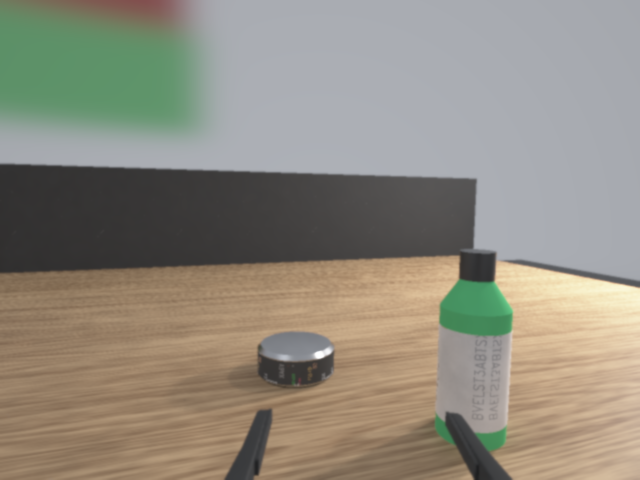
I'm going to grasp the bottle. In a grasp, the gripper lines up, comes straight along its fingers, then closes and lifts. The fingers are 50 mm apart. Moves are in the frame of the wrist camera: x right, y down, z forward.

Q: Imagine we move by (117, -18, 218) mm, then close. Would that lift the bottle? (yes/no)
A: yes

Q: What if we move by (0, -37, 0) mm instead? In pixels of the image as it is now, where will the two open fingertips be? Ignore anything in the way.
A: (270, 287) and (443, 289)

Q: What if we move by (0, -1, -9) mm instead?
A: (268, 423) and (455, 427)

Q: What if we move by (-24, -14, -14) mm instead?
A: (173, 383) and (369, 386)
